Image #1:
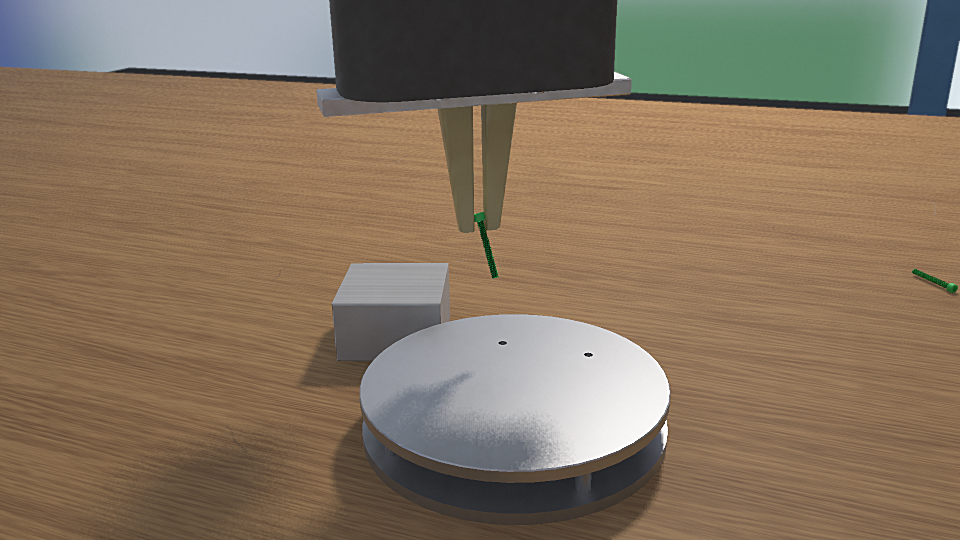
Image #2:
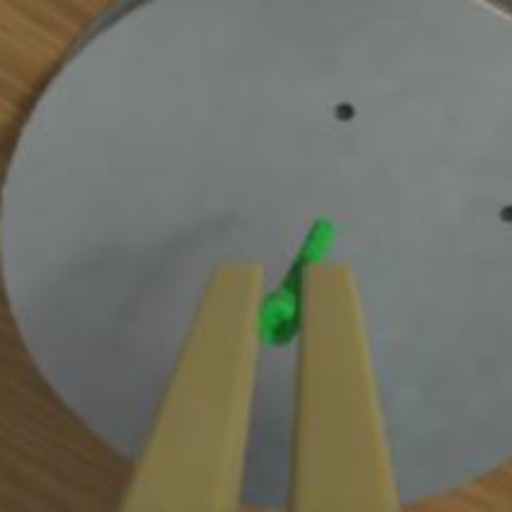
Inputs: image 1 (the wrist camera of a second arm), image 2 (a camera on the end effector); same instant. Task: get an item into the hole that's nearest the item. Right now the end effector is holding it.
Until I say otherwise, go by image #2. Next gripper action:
Tilt the item's rear end 10 degrees right and 16 degrees away from the camera, pivoting on its tip. Shift the item 2.6 mm right. Then push it straight in.
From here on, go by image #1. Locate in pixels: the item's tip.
(495, 277)
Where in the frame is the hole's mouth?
(502, 342)
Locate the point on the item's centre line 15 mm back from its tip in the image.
(485, 240)
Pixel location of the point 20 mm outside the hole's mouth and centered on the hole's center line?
(502, 296)
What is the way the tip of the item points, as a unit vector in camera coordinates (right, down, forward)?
[0.26, 0.95, 0.15]
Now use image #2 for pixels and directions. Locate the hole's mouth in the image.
(344, 112)
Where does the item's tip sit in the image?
(324, 228)
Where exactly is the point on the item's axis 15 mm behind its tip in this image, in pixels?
(298, 279)
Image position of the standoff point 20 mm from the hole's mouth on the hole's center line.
(343, 187)
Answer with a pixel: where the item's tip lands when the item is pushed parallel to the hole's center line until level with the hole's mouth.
(328, 112)
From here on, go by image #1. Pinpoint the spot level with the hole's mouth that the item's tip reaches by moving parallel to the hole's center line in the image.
(496, 344)
